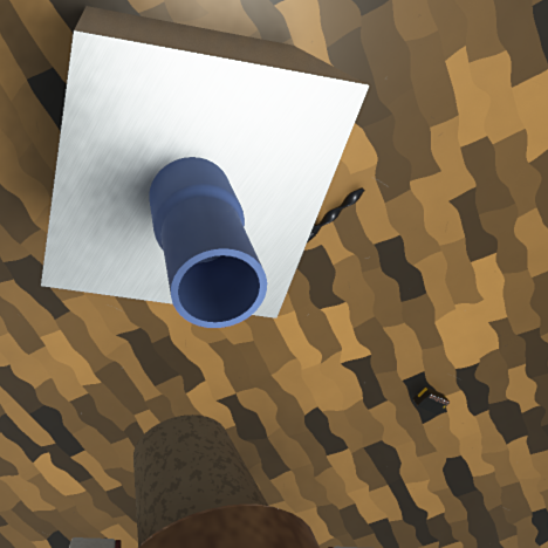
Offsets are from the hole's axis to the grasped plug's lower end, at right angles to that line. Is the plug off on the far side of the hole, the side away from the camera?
No
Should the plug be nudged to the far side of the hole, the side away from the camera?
Yes
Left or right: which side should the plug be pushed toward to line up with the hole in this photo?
right
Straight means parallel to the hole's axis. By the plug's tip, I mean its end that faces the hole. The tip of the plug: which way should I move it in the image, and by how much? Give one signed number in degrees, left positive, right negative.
-8°
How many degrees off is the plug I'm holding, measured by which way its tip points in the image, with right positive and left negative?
-8°
